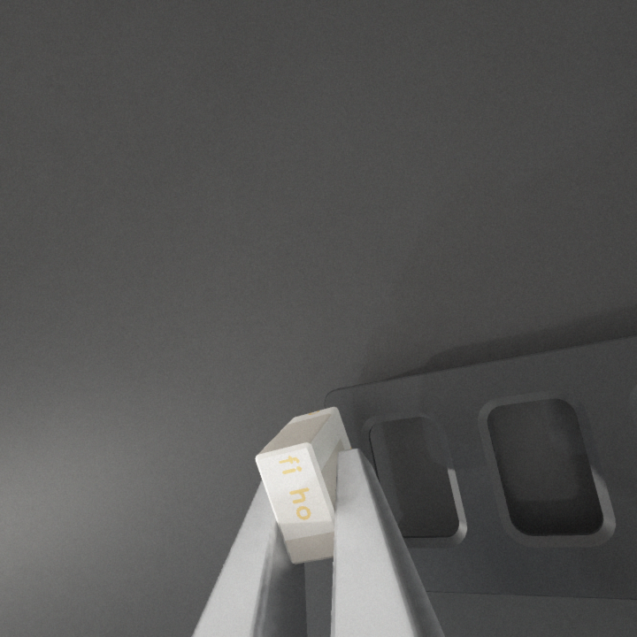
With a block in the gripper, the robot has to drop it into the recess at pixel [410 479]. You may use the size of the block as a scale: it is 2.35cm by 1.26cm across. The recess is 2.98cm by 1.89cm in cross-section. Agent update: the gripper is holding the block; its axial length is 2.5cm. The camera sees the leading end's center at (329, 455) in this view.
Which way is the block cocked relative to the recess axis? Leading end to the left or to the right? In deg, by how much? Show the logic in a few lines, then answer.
Leading end at (329, 455)
20 mm back along its center line: (307, 493)
If it were straight, that would be at (288, 479)
The difference has a component of 17.2 px to the right
At about 4.24 px/mm, that's 17.2 / 4.24 = 4.1 mm
Its tail end leans asin(4.1 / 20) = 12° that way, so its leading end points to the left
So: Left, 12 degrees

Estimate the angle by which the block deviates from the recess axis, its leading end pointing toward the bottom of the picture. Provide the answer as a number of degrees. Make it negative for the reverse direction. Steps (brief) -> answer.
Leading end at (329, 455)
20 mm back along its center line: (307, 493)
If it were straight, that would be at (288, 479)
The difference has a component of 11.9 px toward the bottom of the picture
At about 4.81 px/mm, that's 11.9 / 4.81 = 2.5 mm
Its tail end leans asin(2.5 / 20) = 7° that way, so its leading end points toward the top of the picture
So: -7

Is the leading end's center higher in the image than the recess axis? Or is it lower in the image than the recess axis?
Higher

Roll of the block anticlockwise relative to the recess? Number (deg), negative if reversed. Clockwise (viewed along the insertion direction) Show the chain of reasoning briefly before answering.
Across its leading end, its midline runs from (315, 414) to (343, 496)
Matched to the recess, that would run from (318, 413) to (340, 497)
So it's rolled about 4° anticlockwise
So: 4

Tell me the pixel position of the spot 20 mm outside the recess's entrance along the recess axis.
(385, 507)

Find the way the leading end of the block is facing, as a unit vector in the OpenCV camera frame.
[0.26, -0.11, 0.96]

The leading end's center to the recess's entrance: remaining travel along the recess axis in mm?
10.8 mm

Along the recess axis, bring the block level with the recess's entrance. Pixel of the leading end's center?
(346, 445)
